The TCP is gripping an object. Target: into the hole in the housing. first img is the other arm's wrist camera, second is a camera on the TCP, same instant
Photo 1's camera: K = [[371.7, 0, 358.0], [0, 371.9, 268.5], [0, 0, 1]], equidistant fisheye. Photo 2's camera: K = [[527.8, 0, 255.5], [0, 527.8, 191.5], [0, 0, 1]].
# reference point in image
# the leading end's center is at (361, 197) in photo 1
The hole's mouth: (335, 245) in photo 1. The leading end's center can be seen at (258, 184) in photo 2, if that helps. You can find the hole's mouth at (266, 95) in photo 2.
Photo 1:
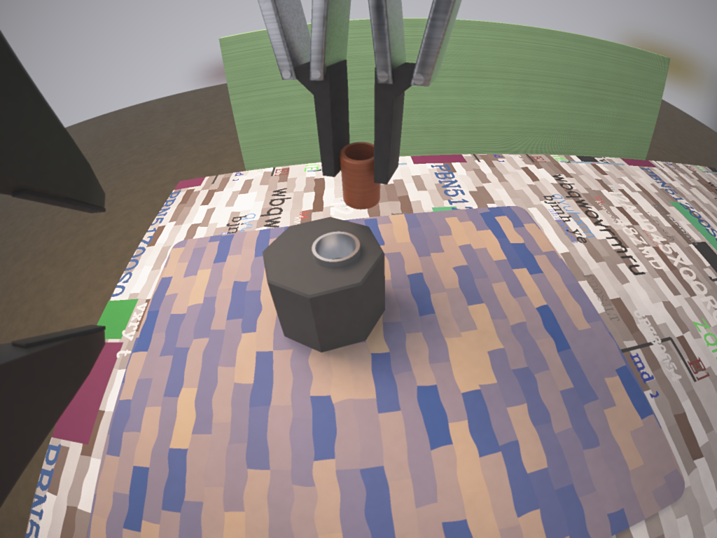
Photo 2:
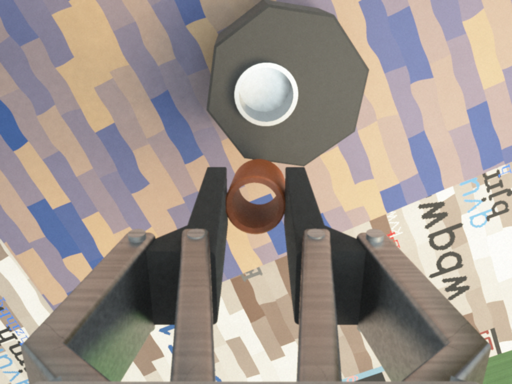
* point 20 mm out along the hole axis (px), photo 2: (269, 107)
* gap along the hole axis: 9.6 mm
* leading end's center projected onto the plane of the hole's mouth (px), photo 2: (258, 176)
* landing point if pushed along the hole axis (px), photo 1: (362, 211)

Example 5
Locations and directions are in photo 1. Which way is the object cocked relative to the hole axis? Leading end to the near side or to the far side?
far side

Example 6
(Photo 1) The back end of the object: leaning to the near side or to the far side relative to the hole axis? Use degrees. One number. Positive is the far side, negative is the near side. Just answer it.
-9

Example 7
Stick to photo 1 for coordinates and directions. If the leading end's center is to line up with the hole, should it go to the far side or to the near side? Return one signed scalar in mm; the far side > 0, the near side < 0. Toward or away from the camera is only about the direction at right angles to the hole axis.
-29.2

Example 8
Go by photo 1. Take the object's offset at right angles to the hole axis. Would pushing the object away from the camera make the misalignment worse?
Yes
